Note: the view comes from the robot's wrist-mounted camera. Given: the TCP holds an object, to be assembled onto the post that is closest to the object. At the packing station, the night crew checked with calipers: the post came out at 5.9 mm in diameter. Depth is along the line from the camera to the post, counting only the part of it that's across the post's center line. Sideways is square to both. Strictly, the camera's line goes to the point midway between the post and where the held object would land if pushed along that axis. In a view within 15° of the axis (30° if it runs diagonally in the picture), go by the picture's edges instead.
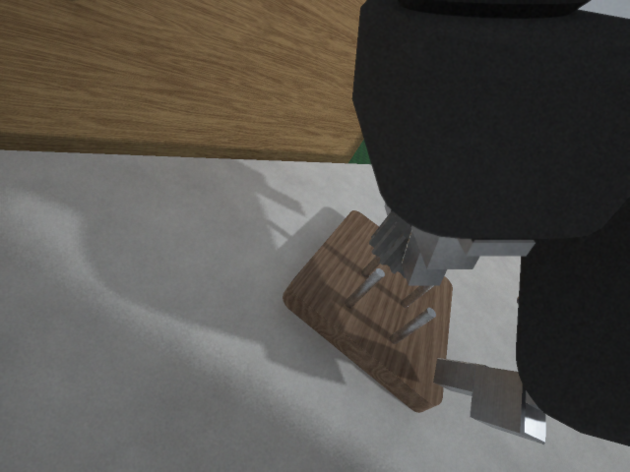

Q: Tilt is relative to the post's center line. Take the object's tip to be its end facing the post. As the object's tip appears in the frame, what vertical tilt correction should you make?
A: Tip tilted up

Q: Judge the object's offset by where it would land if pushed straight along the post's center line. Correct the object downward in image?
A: Yes

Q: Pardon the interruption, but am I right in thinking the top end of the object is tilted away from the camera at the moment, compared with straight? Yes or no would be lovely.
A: Yes
